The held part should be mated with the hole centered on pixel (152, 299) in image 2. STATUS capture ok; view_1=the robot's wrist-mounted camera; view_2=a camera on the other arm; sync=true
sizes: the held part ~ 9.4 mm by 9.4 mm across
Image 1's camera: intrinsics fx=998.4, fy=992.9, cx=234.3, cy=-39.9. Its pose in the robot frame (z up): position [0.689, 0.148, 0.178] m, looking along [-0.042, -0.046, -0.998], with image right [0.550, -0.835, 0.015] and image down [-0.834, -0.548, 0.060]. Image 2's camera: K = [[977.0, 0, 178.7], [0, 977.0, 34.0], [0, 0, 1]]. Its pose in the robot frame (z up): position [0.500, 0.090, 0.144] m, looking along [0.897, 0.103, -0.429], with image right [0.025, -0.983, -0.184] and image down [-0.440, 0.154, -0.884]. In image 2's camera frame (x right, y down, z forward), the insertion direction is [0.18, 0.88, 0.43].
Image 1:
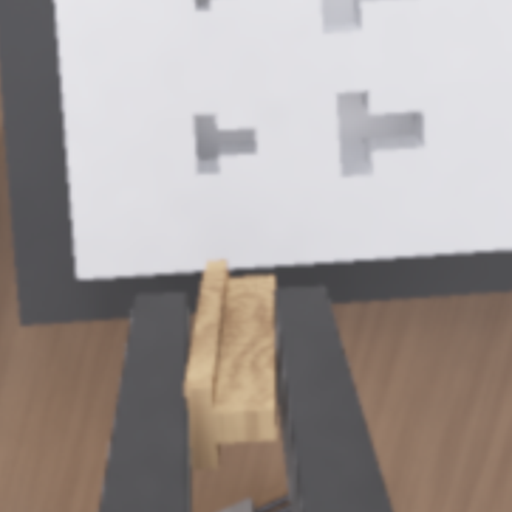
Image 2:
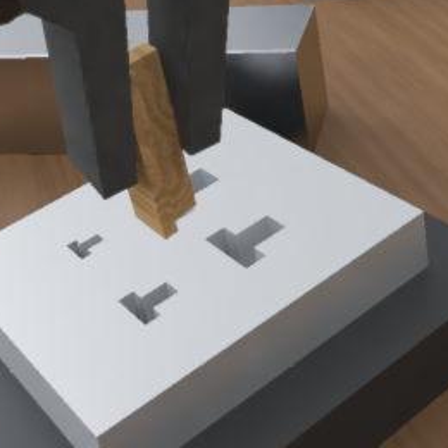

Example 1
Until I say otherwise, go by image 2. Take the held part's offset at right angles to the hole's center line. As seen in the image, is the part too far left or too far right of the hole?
Too far right
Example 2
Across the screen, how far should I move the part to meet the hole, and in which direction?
7.4 mm to the left
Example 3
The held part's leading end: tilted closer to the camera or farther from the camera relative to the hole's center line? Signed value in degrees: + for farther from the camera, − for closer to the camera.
4
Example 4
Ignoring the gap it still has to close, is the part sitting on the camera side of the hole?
Yes
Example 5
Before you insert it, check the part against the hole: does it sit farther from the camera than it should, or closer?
Closer
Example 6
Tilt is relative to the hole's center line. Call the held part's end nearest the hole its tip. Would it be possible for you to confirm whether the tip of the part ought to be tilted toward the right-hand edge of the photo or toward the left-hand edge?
It ought to be tilted toward the left-hand edge.
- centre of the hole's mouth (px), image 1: (225, 142)
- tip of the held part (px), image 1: (242, 289)
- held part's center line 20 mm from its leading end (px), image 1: (236, 361)
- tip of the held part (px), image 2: (170, 214)
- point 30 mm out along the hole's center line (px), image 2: (121, 178)
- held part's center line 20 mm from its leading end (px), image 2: (146, 125)
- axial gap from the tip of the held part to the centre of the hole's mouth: 0.0281 m
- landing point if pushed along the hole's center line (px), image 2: (198, 331)
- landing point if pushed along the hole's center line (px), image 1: (238, 225)
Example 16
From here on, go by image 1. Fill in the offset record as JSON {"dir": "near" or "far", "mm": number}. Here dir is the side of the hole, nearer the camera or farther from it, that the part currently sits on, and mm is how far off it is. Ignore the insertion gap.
{"dir": "far", "mm": 14.4}
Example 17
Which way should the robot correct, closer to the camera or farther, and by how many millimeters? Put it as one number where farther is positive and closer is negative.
-14.4 mm
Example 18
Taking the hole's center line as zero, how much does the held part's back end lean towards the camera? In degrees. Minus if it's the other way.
-3
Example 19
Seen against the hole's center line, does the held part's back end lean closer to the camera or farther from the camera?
farther
